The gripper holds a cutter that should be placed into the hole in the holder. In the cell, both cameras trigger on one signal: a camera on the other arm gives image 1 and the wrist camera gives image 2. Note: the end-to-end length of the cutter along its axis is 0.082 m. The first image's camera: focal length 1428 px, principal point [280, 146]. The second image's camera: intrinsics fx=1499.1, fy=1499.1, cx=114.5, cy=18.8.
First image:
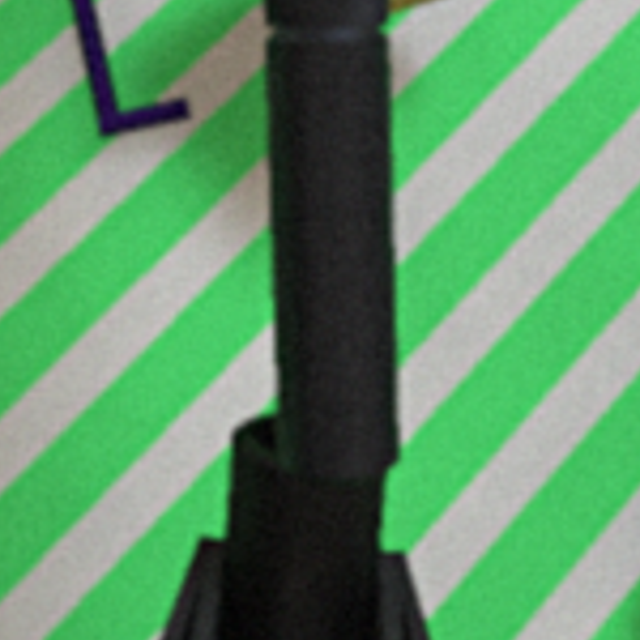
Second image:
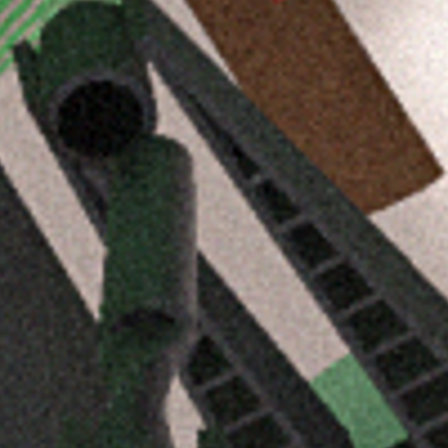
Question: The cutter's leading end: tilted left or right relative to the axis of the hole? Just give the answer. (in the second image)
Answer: Right
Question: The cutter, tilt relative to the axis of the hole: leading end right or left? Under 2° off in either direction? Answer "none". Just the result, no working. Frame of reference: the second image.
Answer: Right
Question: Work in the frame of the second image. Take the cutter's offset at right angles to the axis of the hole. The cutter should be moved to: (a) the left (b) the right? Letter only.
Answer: a
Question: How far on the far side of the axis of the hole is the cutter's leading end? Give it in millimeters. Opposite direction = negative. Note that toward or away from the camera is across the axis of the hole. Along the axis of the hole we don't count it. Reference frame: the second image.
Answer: 7.4
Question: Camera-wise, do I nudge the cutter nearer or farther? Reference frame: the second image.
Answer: nearer
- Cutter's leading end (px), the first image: [339, 470]
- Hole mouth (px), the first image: [310, 436]
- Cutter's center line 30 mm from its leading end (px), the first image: [329, 111]
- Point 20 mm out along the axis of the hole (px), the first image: [326, 218]
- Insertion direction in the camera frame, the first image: [-0.07, 0.98, 0.16]
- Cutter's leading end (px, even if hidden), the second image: [154, 166]
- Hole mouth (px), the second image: [100, 119]
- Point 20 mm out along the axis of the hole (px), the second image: [112, 202]
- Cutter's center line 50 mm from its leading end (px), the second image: [143, 425]
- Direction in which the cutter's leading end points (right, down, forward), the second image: [0.04, -0.39, 0.92]
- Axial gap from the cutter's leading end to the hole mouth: 0.6 mm
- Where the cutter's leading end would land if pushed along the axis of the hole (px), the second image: [153, 164]
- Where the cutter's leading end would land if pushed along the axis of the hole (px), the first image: [338, 477]
